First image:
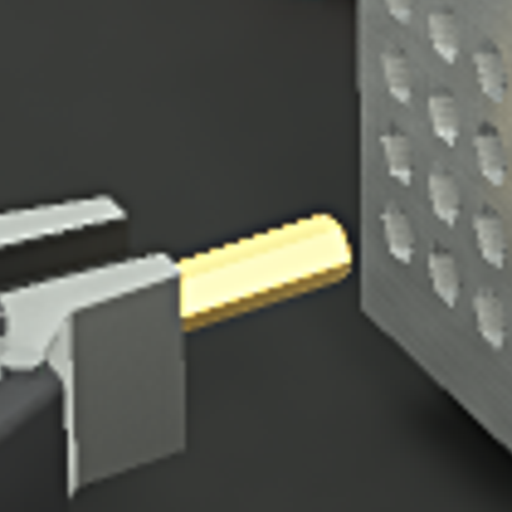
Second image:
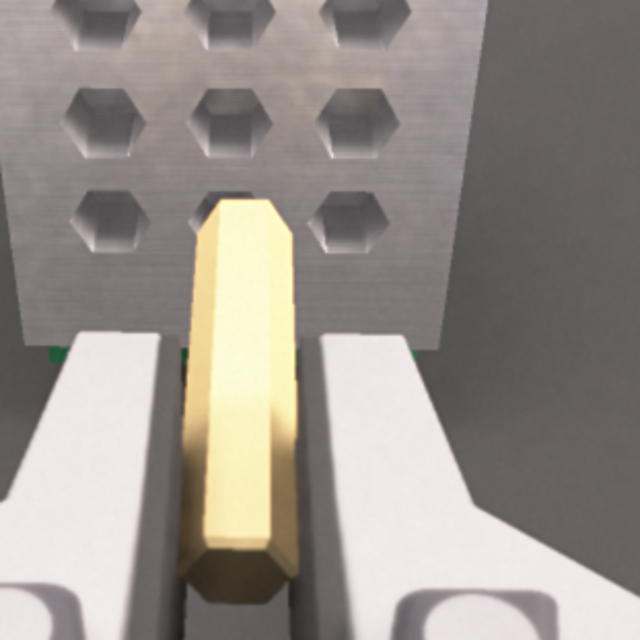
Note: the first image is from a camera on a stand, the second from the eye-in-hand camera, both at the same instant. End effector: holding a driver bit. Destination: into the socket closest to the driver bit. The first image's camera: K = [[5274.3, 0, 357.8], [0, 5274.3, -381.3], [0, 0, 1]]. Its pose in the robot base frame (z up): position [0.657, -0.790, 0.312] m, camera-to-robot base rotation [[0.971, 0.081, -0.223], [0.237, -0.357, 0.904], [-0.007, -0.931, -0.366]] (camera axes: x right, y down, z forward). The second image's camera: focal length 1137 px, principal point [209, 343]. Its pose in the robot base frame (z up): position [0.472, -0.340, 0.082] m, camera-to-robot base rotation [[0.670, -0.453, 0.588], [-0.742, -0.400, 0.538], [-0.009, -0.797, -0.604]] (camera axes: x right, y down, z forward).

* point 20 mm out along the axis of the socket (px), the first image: [282, 232]
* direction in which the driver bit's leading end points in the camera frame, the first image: [0.89, -0.25, 0.37]
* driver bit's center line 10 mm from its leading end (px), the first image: [257, 272]
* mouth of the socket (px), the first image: [443, 193]
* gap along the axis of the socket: 1.38 cm
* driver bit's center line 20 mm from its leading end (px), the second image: [240, 411]
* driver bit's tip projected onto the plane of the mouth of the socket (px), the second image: [244, 149]
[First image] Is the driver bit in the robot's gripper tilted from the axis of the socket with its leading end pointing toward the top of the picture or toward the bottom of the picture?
up
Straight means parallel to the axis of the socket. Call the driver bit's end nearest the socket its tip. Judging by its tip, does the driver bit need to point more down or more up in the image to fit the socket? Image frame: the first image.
down
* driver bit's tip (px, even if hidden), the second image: [244, 230]
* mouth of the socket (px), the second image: [229, 123]
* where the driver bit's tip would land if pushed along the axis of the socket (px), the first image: [449, 217]
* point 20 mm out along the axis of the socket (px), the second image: [226, 245]
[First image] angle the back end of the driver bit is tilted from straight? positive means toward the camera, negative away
-3.3°
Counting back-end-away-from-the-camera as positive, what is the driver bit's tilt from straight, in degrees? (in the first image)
3.3 degrees
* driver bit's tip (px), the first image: [338, 245]
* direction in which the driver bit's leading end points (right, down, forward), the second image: [0.04, -0.68, 0.74]
